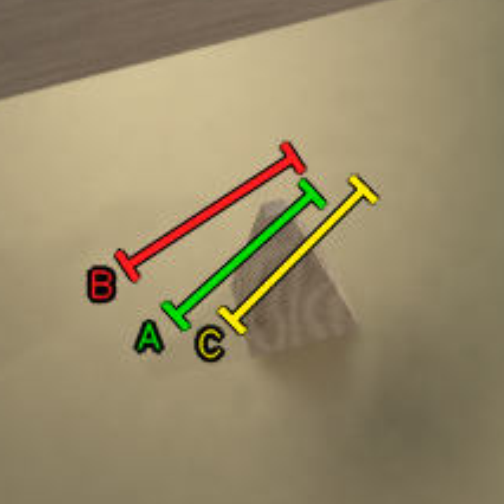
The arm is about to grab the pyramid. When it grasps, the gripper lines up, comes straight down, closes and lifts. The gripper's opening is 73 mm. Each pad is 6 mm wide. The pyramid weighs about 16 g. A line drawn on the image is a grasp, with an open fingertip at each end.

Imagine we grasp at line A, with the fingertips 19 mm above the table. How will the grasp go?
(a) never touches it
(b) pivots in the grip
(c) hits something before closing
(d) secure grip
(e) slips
e
